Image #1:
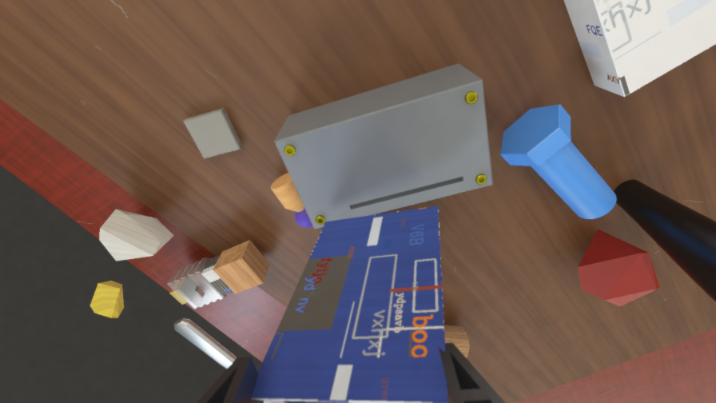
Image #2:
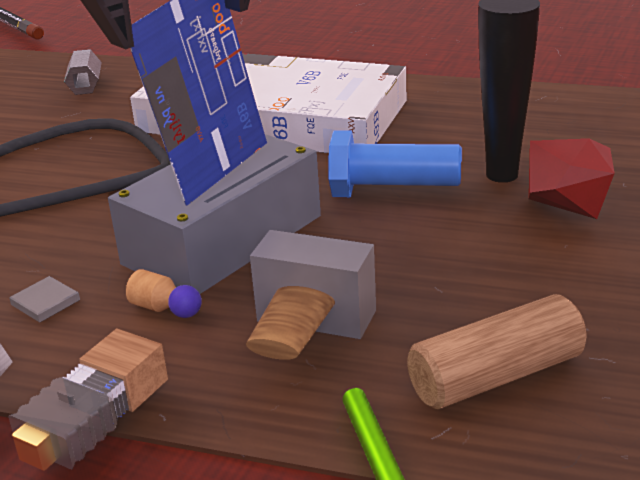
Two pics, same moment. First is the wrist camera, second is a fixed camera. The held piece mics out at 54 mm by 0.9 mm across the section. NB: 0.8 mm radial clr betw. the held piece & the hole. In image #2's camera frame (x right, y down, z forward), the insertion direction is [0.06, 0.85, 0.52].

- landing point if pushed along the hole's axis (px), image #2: (229, 191)
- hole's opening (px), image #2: (247, 178)
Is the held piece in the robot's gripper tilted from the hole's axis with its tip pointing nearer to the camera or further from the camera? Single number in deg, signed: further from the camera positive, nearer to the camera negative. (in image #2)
+4
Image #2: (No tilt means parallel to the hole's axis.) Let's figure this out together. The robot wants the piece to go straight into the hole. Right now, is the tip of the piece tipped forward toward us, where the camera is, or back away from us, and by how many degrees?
Back away from us, 4 degrees.
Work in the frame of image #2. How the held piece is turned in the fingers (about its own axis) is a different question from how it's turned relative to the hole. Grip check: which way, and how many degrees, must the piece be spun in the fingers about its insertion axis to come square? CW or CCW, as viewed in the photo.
CW 9°
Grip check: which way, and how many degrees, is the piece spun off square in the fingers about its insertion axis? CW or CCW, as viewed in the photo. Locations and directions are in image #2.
CCW 9°
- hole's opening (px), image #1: (405, 193)
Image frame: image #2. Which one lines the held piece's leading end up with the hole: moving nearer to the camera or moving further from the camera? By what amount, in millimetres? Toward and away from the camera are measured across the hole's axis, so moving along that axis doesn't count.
11.2 mm further
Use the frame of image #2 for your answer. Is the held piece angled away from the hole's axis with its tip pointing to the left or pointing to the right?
right
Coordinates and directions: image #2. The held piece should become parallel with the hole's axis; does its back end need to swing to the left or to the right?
right
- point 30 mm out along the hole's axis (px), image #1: (414, 230)
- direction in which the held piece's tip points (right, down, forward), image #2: [0.21, 0.78, 0.59]
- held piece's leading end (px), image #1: (379, 214)
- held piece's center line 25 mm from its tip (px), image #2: (213, 126)
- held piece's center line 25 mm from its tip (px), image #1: (371, 248)
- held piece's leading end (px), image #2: (227, 173)
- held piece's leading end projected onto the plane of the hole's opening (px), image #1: (378, 204)
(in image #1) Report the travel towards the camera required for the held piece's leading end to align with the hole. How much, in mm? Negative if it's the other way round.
+3.4
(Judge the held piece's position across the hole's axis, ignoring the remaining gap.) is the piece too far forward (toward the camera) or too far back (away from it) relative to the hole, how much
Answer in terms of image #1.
too far back, 3.4 mm
